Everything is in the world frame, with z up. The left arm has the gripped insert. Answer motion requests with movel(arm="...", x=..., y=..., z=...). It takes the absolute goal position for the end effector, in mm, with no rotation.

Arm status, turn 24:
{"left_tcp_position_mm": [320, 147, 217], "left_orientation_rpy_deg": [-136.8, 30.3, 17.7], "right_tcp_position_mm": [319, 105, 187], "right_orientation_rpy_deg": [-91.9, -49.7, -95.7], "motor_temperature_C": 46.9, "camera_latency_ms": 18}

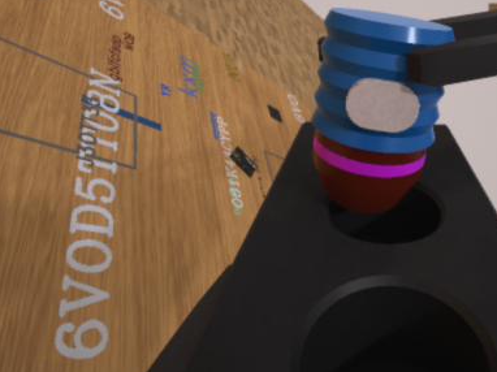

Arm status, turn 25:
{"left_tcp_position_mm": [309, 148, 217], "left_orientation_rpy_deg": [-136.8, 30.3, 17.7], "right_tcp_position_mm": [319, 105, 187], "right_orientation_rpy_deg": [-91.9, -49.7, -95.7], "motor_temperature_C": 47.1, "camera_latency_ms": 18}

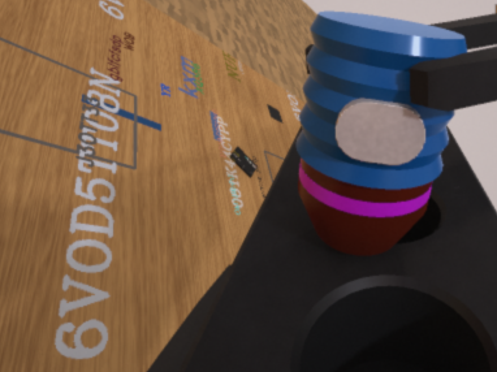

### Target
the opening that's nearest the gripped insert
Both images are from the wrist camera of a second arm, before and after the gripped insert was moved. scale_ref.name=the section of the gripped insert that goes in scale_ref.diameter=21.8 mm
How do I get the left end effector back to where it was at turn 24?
movel(arm="left", x=320, y=147, z=217)
